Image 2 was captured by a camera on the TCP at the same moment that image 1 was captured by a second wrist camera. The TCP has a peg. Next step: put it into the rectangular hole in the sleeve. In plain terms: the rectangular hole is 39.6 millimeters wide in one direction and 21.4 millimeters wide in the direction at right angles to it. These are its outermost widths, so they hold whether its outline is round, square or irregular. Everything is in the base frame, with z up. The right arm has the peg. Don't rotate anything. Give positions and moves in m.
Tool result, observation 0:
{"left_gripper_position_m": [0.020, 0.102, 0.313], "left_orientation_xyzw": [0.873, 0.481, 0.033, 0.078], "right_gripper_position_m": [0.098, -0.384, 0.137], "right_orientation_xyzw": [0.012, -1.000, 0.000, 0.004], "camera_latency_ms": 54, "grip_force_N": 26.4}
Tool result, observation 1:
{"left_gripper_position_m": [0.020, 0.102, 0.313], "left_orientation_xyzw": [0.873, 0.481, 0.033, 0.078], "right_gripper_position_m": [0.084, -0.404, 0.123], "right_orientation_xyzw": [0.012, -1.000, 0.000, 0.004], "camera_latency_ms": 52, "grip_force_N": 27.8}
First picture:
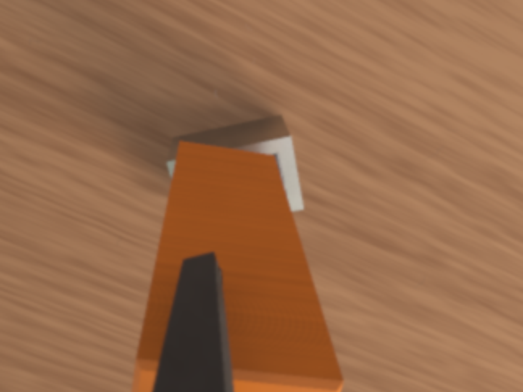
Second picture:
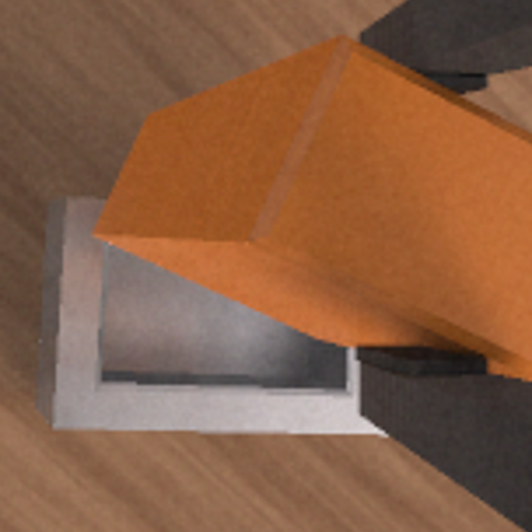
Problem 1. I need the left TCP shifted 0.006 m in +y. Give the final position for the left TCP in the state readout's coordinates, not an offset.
[0.020, 0.108, 0.313]
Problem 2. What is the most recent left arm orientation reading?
[0.873, 0.481, 0.033, 0.078]
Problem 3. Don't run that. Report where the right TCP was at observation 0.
[0.098, -0.384, 0.137]
